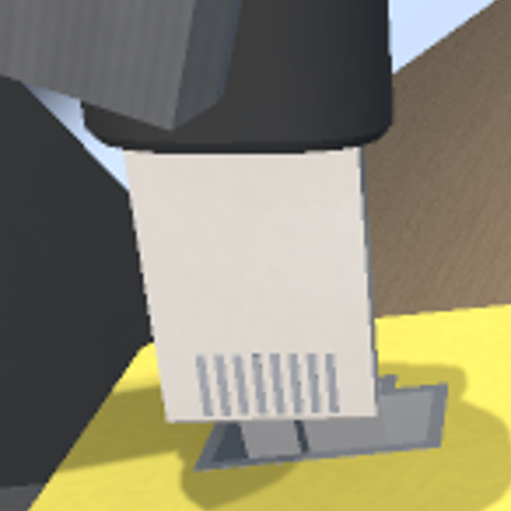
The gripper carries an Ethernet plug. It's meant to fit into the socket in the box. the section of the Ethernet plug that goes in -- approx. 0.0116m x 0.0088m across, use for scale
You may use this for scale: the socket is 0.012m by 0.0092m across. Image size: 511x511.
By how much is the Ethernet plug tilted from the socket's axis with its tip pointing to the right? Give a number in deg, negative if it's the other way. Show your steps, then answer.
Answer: Tip at (278, 401)
10 mm back along its center line: (259, 227)
If it were straight, that would be at (236, 230)
The difference has a component of 22.4 px to the right
At about 18.72 px/mm, that's 22.4 / 18.72 = 1.2 mm
Its rear end leans asin(1.2 / 10) = 7° that way, so its tip points to the left
Answer: -7
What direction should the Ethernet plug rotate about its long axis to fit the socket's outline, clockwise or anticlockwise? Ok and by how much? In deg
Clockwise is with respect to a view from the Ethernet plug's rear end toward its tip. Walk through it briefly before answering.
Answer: Across its tip, its midline runs from (177, 403) to (377, 399)
Matched to the socket, that would run from (178, 400) to (377, 402)
So it's rolled about 5° anticlockwise
Answer: Clockwise, 5°
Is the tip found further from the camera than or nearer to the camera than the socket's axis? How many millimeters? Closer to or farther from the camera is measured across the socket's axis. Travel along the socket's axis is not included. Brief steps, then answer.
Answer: Tip at (278, 401), socket at (326, 425)
Gap along the axis ≈ 0.9 mm
Pushed straight in, it lands at (281, 415)
Its miss has a component of 18.3 px further from the camera
Scale that way ≈ 6.81 px/mm
Offset = 18.3 / 6.81 = 2.7 mm
Answer: Further, 2.7 mm
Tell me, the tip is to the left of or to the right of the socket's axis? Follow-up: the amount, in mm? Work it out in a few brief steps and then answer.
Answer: Tip at (278, 401), socket at (326, 425)
Gap along the axis ≈ 0.9 mm
Pushed straight in, it lands at (281, 415)
Its miss has a component of 41.6 px to the left
Scale that way ≈ 17.32 px/mm
Offset = 41.6 / 17.32 = 2.4 mm
Answer: Left, 2.4 mm
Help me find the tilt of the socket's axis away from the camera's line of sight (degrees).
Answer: 67°
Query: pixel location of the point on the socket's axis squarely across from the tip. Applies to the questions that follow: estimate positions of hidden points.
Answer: (323, 411)
